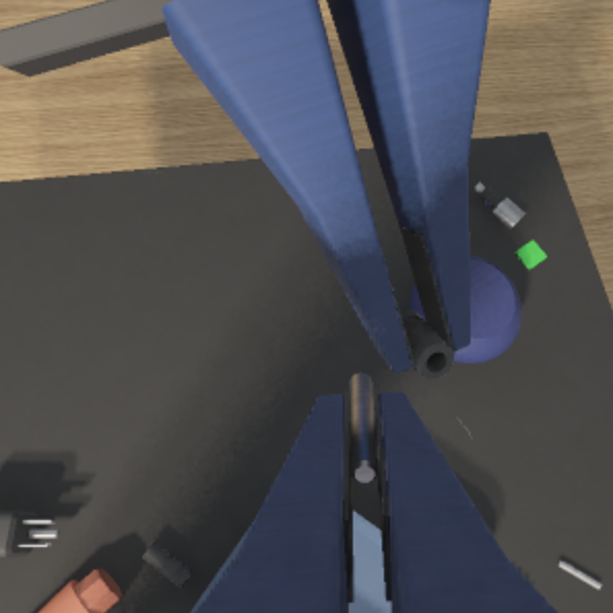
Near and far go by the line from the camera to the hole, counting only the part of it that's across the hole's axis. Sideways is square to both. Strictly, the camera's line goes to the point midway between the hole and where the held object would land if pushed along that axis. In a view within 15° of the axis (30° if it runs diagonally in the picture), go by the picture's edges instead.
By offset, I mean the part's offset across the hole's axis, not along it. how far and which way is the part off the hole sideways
16.4 mm left

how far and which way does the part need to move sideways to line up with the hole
16.4 mm right

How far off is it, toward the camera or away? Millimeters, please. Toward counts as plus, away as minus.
+16.9 mm

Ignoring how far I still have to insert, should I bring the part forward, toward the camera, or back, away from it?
I should bring it back.

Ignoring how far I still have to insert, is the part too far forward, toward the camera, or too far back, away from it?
It's too far forward.

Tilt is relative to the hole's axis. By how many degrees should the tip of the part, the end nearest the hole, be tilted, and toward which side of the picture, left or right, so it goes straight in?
13° to the left
